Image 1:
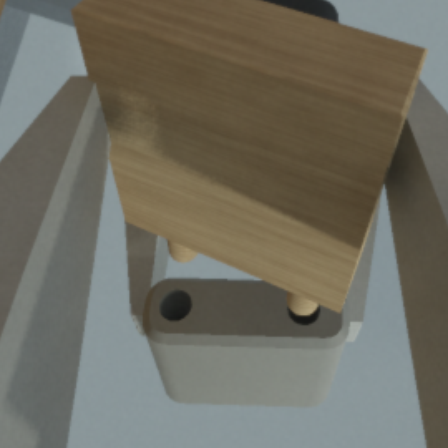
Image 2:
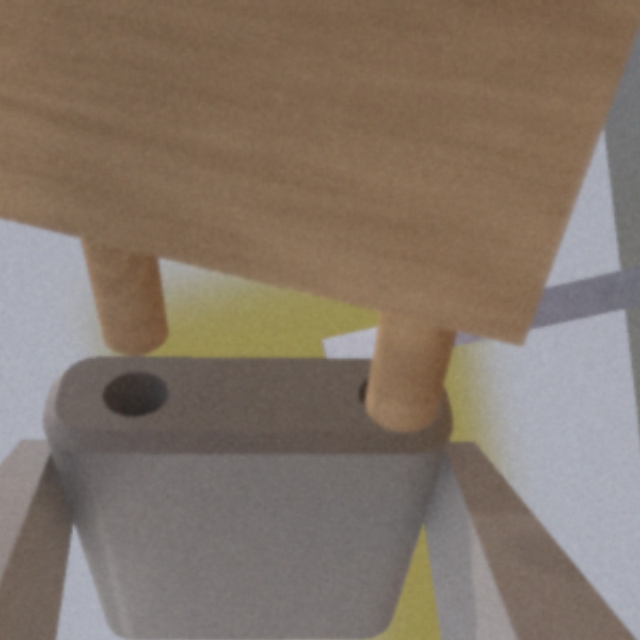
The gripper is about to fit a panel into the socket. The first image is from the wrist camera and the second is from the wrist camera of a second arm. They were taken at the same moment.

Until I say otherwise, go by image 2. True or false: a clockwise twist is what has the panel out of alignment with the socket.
True
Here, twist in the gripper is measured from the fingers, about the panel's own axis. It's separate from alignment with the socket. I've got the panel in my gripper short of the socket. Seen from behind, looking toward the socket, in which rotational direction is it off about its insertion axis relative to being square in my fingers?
Clockwise
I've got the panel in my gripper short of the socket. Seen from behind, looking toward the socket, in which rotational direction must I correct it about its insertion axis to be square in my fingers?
Counter-clockwise
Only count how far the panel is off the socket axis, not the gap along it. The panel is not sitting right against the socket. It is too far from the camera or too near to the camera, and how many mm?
Too near to the camera, by 4.3 mm.
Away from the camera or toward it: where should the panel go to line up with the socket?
Away from it
